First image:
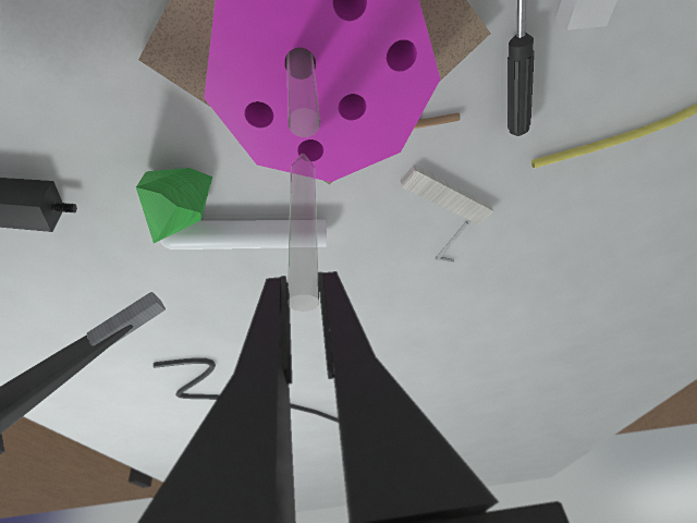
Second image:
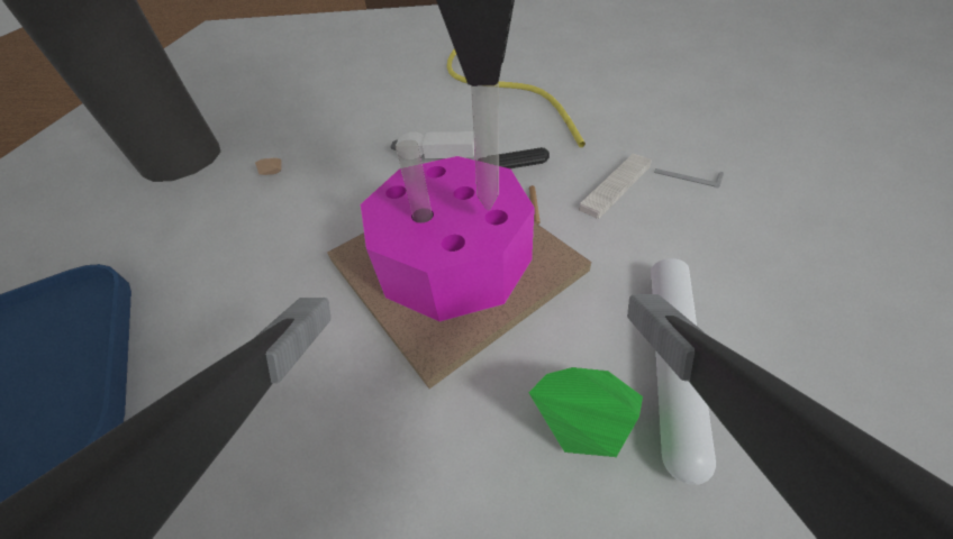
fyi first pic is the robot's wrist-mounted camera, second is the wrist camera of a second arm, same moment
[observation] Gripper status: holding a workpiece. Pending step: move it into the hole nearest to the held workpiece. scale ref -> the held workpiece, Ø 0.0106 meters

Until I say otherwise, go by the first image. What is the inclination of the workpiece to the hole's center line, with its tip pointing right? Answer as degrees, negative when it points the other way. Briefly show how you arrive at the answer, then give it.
Tip at (302, 156)
50 mm back along its center line: (303, 239)
If it were straight, that would be at (307, 236)
The difference has a component of 4.4 px left
At about 2.69 px/mm, that's 4.4 / 2.69 = 1.6 mm
Its back end leans asin(1.6 / 50) = 2° that way, so its tip points right
Final answer: 2
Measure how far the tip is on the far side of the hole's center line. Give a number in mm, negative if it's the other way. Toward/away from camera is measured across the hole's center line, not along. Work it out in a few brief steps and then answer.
The first image: tip at (302, 156), hole at (310, 150)
The second image: tip at (487, 208), hole at (496, 217)
Let g be the gap along the axis, d the offset away from the first image's camera, and s the offset to the right in the first image
s ≈ -3.8 mm
In the first image it looks 2.1 mm out along the axis: 0.57 g + 0.82 d + 0.01 s = 2.1
In the second image it looks 4.6 mm out along the axis: 0.75 g - 0.11 d + 0.65 s = 4.6
Solving: g = 8.9 mm, d = -3.6 mm
Final answer: -3.6
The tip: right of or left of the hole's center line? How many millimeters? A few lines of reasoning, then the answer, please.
Tip at (302, 156), hole at (310, 150)
Gap along the axis ≈ 8.9 mm
Pushed straight in, it lands at (302, 144)
Its miss has a component of 8.1 px left
Scale that way ≈ 2.14 px/mm
Offset = 8.1 / 2.14 = 3.8 mm
Final answer: Left, 3.8 mm
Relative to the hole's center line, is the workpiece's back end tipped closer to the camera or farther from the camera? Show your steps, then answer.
If it were straight, the workpiece would be seen about 35° from end-on
It's seen about 37° from end-on
Its back end leans 37 - 35 = 2° farther from the camera, so its tip points closer to the camera
Final answer: Farther
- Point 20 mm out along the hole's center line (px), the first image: (312, 177)
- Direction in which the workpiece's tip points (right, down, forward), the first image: [-0.07, -0.79, 0.61]
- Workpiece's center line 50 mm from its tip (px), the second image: (485, 118)
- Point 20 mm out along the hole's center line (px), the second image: (495, 186)
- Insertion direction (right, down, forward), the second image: [0.08, 0.66, 0.75]
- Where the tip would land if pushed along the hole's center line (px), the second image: (488, 221)
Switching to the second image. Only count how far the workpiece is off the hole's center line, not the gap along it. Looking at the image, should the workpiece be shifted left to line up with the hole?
No
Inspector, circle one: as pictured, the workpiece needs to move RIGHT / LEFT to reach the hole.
Right
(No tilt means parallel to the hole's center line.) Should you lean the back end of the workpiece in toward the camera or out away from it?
away
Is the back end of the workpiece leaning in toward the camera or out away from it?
toward
